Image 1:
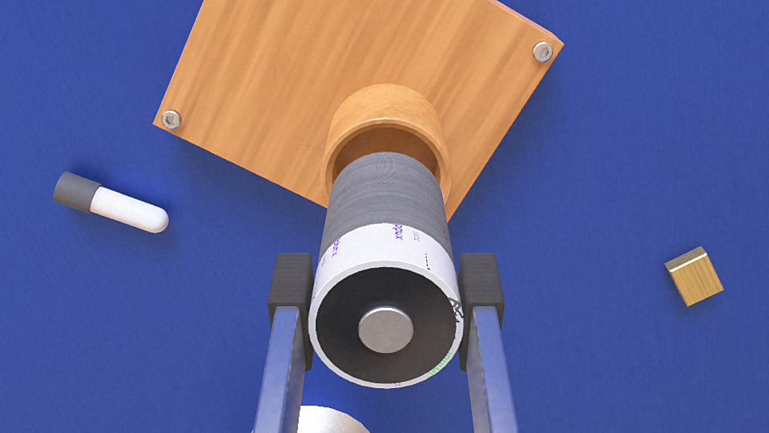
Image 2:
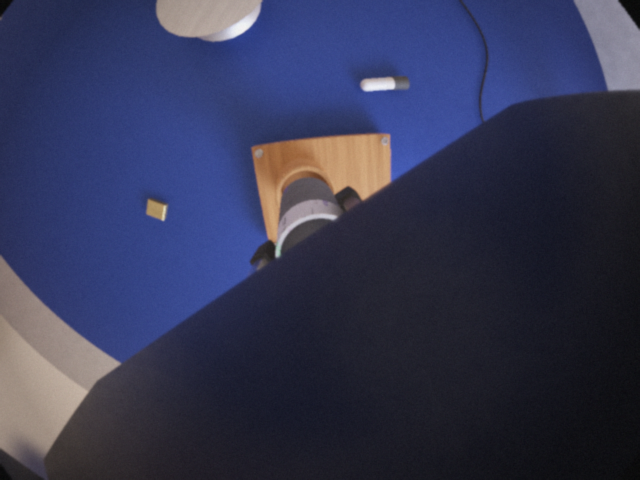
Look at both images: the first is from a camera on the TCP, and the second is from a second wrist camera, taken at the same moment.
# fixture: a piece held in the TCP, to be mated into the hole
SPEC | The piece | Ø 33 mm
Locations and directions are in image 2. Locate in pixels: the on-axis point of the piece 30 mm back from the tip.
(312, 222)
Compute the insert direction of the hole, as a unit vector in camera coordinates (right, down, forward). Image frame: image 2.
[-0.10, -0.45, 0.88]
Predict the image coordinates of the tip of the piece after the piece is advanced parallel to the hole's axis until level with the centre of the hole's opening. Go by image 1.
(386, 181)
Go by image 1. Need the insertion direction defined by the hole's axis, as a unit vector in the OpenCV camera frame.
[0.00, -0.44, 0.90]
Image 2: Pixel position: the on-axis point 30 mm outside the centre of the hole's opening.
(309, 211)
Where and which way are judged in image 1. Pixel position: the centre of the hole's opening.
(386, 181)
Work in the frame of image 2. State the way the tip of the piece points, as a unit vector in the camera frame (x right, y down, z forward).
[-0.10, -0.45, 0.88]
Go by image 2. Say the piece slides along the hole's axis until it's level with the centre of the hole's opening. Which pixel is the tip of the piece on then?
(305, 195)
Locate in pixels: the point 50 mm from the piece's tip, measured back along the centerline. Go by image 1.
(385, 299)
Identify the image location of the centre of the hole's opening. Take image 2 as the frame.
(305, 196)
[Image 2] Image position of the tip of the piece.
(307, 203)
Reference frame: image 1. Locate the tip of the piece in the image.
(386, 204)
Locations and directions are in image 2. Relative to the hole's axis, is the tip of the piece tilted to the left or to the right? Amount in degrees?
0°
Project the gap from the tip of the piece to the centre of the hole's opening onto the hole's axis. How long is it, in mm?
16.5 mm
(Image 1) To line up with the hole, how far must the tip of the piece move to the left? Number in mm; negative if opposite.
-0.1
